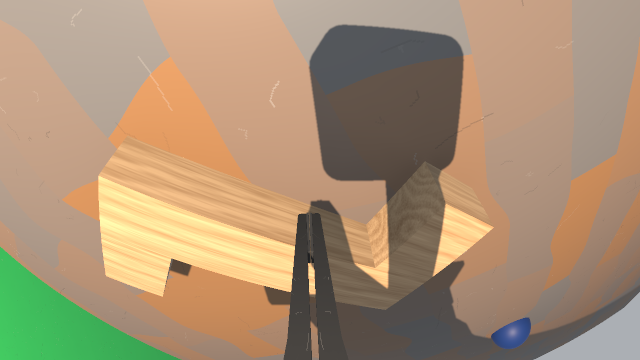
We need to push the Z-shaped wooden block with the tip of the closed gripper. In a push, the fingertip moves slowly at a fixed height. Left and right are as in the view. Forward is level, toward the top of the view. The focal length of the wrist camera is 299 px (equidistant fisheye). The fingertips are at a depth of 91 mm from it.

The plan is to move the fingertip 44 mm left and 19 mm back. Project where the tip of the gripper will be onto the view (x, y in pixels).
(192, 255)

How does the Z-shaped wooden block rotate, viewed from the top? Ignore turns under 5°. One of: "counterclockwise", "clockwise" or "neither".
counterclockwise
